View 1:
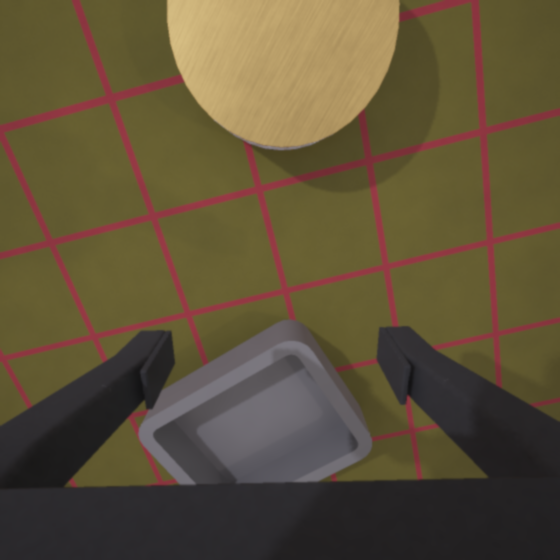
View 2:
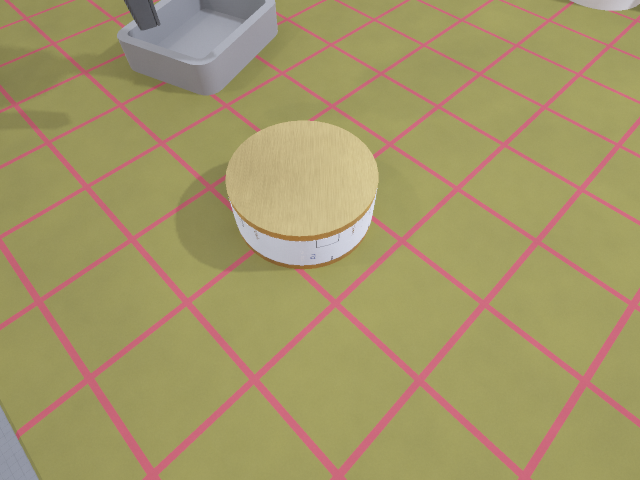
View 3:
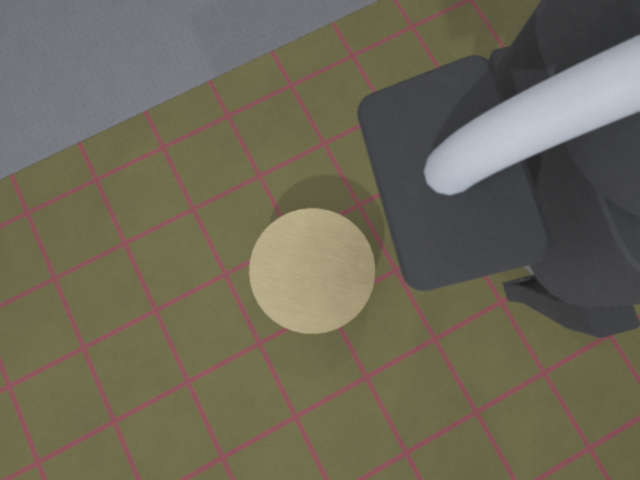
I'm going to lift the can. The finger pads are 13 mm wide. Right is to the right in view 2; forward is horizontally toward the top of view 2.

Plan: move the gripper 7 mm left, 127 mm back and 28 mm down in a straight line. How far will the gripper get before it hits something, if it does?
All the way
